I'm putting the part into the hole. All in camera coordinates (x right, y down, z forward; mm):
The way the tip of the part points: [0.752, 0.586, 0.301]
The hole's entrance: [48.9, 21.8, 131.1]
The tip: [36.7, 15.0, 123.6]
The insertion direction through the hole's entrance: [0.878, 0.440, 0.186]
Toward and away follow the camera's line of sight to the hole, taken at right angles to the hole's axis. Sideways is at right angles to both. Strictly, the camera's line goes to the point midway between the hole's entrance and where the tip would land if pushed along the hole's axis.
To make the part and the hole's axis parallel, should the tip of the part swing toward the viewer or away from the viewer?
Toward
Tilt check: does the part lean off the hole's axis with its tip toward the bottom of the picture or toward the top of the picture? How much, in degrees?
Down, 11°
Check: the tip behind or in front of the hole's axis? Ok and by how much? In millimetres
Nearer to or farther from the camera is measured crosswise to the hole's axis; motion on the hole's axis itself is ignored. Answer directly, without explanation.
In front, 4.7 mm
